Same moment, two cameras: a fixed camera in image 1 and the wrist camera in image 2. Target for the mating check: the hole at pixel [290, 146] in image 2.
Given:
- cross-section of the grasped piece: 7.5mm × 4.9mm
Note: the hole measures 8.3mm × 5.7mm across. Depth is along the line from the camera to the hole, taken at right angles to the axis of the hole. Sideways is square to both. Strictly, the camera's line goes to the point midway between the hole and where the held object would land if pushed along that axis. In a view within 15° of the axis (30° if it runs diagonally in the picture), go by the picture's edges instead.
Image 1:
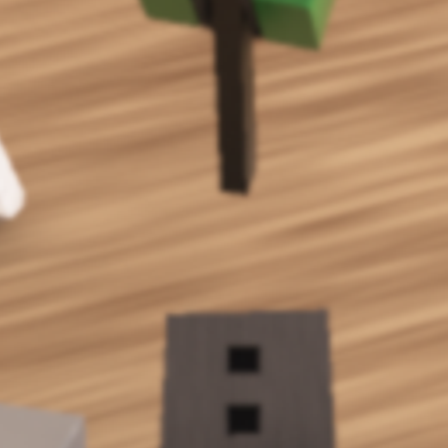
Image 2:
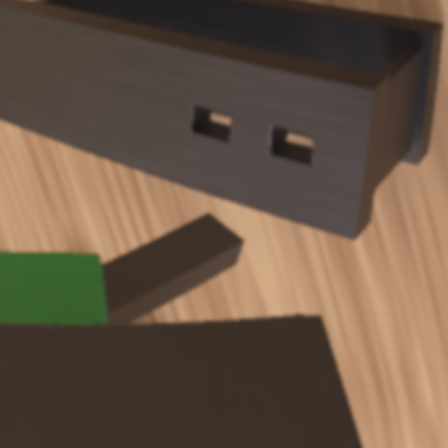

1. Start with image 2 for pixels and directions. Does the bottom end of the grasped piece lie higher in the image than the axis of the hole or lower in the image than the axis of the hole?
Lower
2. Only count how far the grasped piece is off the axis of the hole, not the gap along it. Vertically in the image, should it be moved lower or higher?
Higher
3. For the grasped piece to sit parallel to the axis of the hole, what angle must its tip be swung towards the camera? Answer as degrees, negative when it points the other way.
-6.6
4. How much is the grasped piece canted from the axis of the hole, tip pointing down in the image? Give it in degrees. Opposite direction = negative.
8.2
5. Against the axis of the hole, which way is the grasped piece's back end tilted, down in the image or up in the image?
Up
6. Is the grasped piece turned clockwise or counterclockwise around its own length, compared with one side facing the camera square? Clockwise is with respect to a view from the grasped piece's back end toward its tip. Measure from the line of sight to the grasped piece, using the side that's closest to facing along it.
Counterclockwise
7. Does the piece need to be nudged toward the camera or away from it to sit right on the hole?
Away from it
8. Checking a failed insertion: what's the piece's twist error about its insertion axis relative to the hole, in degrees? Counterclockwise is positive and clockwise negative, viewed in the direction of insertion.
-13.0°
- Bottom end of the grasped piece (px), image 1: (238, 179)
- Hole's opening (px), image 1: (243, 359)
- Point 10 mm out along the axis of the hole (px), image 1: (242, 310)
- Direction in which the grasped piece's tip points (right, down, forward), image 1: [0.01, 0.82, 0.57]
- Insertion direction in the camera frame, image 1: [0.01, 0.91, 0.41]
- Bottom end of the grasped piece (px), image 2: (222, 238)
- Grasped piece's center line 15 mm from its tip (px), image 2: (145, 278)
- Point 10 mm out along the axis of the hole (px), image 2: (262, 168)
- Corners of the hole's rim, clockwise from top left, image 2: (271, 126), (312, 136), (309, 165), (269, 154)
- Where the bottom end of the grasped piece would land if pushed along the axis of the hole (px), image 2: (320, 153)
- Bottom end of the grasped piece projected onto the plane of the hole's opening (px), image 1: (243, 338)
